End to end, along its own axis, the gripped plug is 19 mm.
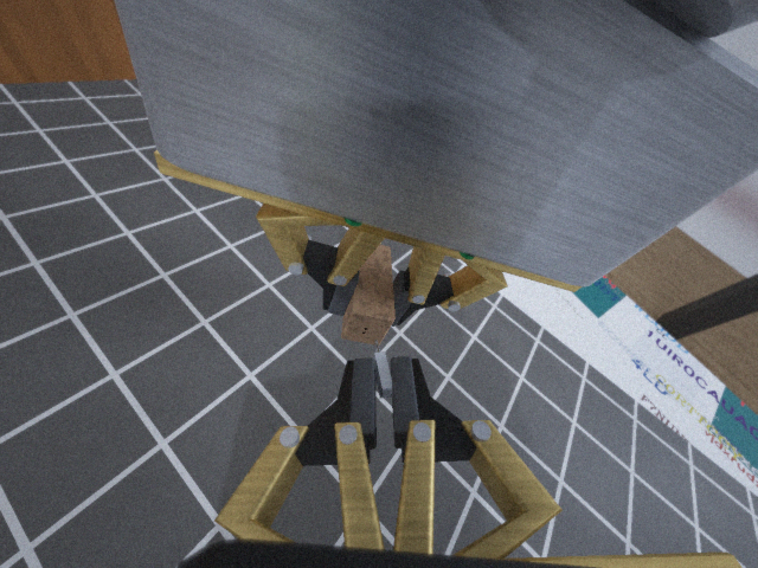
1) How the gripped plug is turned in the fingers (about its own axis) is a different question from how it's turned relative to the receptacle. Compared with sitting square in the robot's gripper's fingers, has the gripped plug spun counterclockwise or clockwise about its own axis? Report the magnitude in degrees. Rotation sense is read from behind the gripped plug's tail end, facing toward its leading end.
Hard to tell from this view: somewhere between 45° clockwise and 4° counterclockwise. I'd look again from closer, or from another side.
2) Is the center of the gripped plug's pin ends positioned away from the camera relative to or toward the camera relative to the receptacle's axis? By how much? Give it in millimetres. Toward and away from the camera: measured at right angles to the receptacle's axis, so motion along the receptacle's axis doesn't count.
Toward, 1.4 mm
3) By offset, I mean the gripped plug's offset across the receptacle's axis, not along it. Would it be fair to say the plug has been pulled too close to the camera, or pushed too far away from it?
pulled
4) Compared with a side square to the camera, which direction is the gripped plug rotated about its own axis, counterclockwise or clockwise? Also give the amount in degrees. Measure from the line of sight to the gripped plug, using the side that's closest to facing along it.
Can't tell exactly from this view: somewhere between 28° clockwise and 22° counterclockwise. A closer look or another angle would help.
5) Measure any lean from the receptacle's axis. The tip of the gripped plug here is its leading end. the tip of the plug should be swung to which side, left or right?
right
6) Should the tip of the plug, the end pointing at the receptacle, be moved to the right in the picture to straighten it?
Yes
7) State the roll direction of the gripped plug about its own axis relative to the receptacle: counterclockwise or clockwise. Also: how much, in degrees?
Can't tell exactly from this view: somewhere between 19° clockwise and 30° counterclockwise. A closer look or another angle would help.
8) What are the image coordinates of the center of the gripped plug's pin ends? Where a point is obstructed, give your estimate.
(375, 342)
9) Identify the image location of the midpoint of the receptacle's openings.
(364, 331)
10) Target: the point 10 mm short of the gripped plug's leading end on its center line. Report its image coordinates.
(381, 367)
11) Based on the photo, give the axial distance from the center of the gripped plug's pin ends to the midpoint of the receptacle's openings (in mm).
5.9 mm
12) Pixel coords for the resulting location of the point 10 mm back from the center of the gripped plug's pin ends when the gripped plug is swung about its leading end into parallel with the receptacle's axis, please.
(375, 368)
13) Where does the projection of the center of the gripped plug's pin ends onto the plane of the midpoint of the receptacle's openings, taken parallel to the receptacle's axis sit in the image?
(375, 329)
